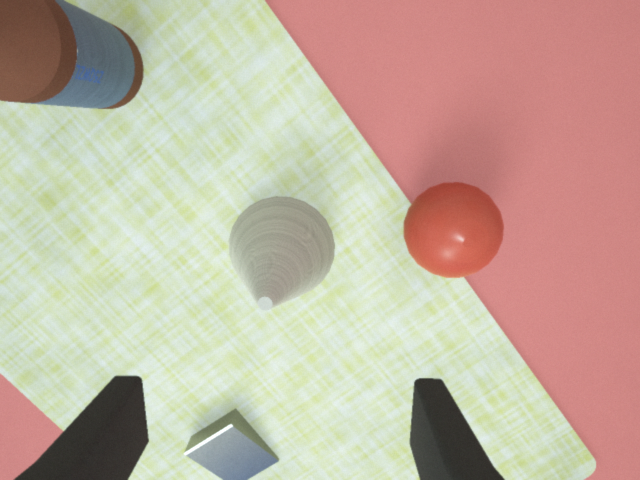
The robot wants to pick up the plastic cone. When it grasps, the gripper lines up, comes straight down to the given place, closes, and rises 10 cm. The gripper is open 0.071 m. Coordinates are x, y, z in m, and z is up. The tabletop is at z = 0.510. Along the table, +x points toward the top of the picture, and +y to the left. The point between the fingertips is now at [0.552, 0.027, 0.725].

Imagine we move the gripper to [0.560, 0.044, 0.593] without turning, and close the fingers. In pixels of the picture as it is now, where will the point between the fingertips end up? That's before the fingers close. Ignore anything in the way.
[269, 246]

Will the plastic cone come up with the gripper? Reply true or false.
false

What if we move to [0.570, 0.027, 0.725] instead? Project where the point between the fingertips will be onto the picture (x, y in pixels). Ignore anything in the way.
[277, 352]
